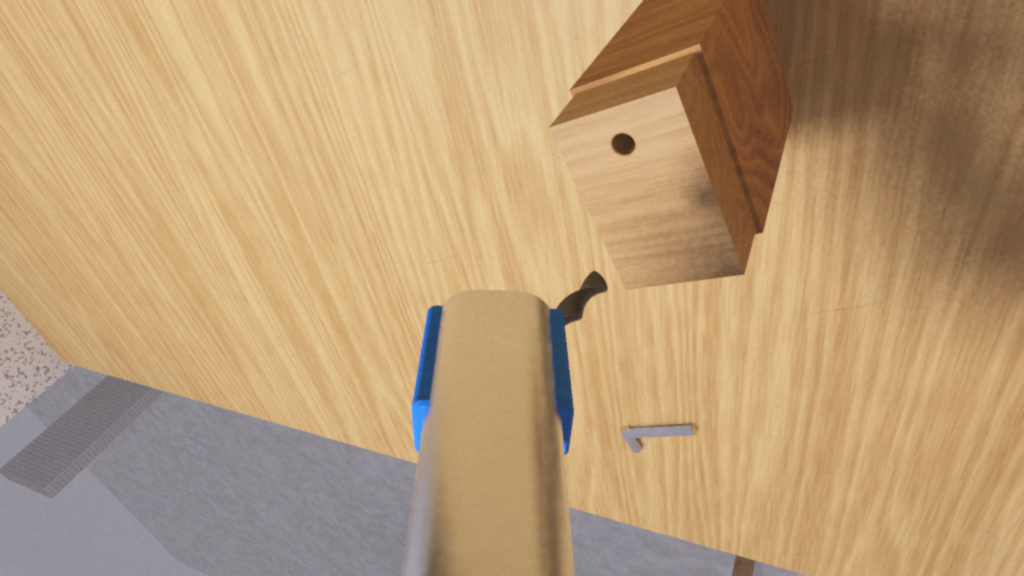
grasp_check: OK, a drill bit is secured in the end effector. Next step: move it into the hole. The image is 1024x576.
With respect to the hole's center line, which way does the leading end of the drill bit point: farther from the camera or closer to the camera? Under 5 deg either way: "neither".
farther

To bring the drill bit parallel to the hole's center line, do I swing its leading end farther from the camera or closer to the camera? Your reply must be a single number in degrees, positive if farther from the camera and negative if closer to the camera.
-11

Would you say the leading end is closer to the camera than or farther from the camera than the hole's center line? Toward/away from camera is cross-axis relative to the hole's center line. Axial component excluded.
farther

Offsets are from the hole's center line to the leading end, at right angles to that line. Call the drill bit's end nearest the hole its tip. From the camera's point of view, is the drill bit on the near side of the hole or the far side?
The far side.

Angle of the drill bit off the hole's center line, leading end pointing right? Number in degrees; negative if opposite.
10
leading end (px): (599, 280)
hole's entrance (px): (623, 144)
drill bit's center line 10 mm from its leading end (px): (580, 301)

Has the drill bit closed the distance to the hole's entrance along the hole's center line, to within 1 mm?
no
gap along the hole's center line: 34.1 mm
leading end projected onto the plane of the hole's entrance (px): (643, 194)
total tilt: 15 deg
